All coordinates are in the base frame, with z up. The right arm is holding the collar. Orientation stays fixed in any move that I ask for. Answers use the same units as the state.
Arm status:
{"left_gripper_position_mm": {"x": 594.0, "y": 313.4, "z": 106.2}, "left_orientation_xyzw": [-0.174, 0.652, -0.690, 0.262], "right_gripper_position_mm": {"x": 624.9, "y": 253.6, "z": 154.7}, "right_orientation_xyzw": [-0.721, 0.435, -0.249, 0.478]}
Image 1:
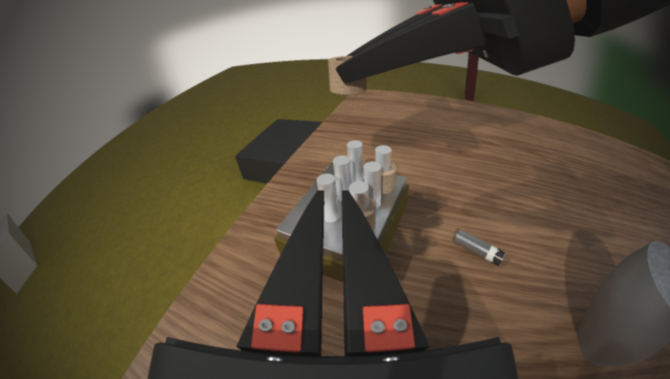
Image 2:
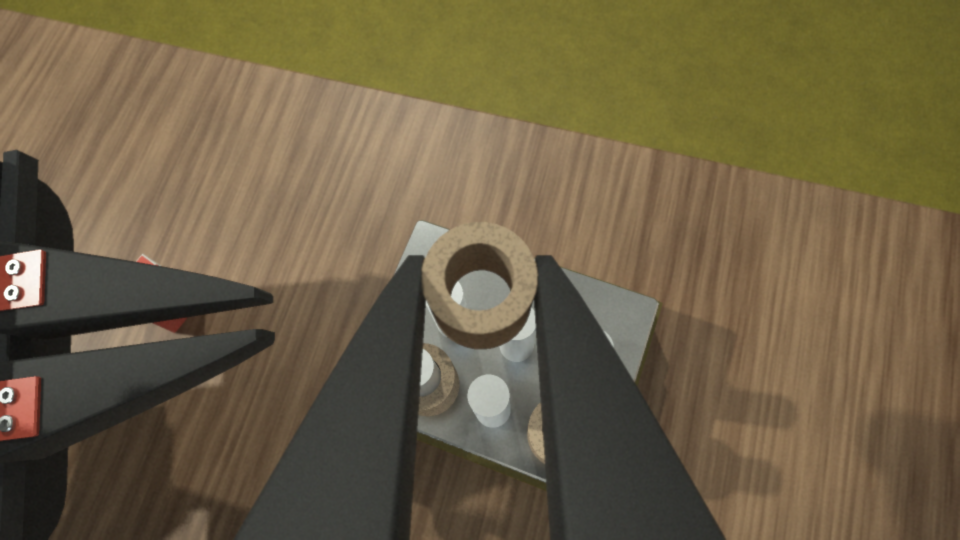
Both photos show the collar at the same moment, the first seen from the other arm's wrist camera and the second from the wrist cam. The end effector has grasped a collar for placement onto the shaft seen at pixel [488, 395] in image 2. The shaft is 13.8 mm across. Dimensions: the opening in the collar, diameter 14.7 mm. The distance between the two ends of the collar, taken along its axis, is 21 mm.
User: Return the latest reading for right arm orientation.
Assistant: [-0.721, 0.435, -0.249, 0.478]
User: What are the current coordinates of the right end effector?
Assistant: {"x": 624.9, "y": 253.6, "z": 154.7}
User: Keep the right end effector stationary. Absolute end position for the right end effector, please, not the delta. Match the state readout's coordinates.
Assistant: {"x": 624.9, "y": 253.6, "z": 154.7}
